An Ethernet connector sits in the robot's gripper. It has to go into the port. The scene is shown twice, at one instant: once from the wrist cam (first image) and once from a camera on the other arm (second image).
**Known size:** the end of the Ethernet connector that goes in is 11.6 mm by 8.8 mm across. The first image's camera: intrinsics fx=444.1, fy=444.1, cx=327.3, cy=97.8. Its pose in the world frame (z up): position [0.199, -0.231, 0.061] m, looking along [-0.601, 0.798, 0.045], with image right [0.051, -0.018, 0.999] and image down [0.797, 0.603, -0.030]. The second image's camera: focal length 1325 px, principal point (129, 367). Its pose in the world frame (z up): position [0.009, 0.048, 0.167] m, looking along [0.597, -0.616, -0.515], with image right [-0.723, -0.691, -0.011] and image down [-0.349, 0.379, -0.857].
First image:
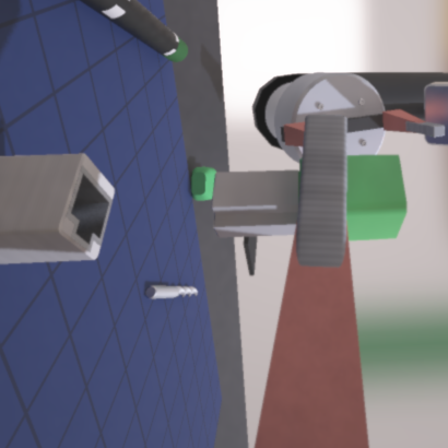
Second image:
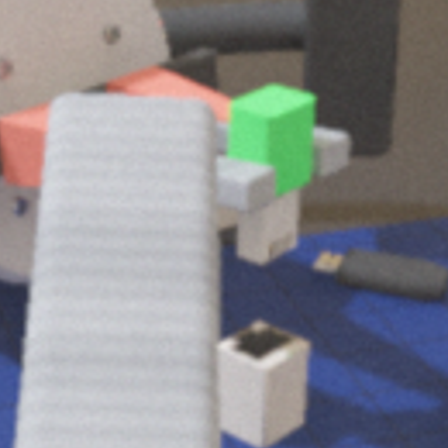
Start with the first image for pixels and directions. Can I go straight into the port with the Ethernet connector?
Yes. It's lined up and straight, so push it straight in.
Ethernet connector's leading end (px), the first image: (218, 203)
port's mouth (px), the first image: (91, 207)
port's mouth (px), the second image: (263, 343)
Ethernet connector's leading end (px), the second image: (266, 250)
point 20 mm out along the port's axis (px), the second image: (267, 262)
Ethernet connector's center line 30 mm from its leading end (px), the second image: (271, 115)
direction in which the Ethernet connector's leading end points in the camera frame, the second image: [0.02, 0.86, 0.51]
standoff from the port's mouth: 22.7 mm
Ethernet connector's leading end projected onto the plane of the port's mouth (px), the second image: (262, 343)
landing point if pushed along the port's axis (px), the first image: (91, 208)
